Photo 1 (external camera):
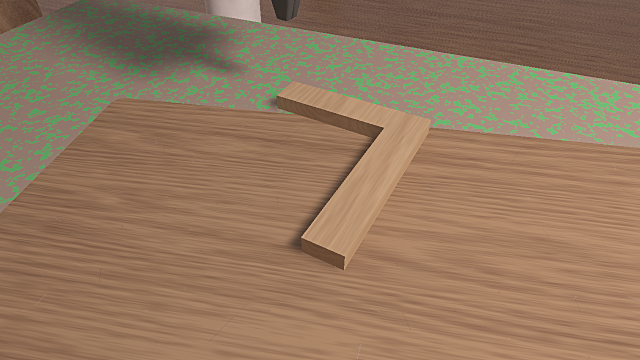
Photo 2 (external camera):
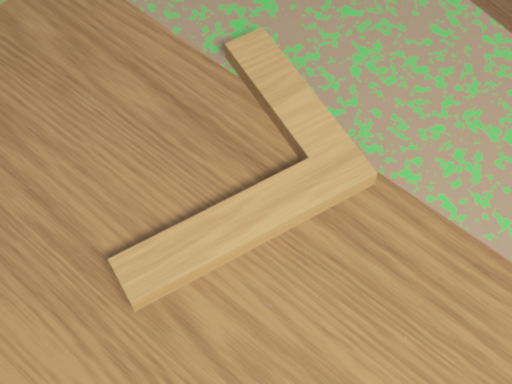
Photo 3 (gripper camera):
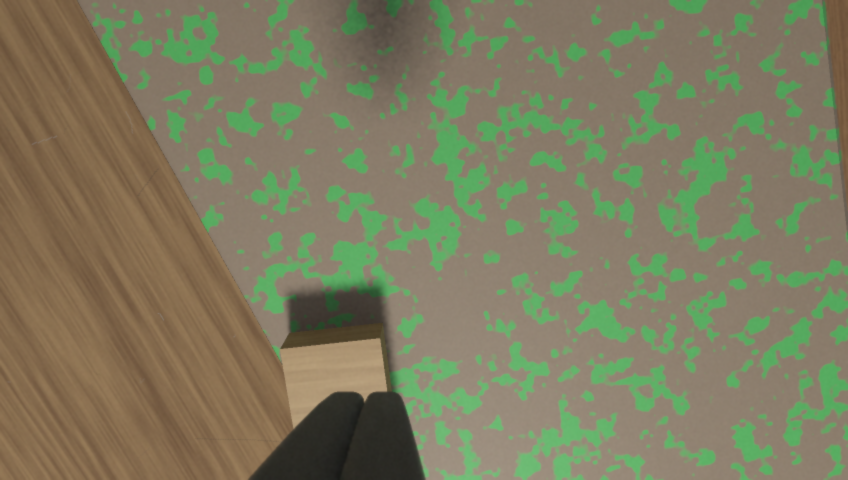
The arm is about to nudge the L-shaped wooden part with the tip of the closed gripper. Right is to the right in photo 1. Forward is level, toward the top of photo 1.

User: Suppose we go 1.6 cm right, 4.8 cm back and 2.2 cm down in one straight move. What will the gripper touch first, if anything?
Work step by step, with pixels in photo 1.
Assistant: Path of the gripper's tip: [286, 18] to [306, 75]
Height above the table: 6.3 cm to 4.1 cm
Nothing is in the way.
Answer: Nothing
